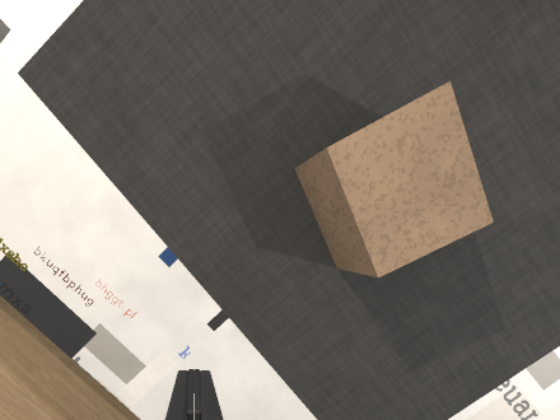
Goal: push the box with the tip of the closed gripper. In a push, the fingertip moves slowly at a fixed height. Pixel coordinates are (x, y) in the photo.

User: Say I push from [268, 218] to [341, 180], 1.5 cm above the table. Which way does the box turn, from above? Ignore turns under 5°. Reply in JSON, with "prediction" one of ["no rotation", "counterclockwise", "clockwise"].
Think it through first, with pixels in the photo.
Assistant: In the photo, it goes mostly right.
The center of mass is at [382, 192]. Projected to the push's height, it's at [373, 194].
The push's line passes above the center of mass.
Pushing right, above the center of mass, turns it clockwise.
Answer: {"prediction": "clockwise"}
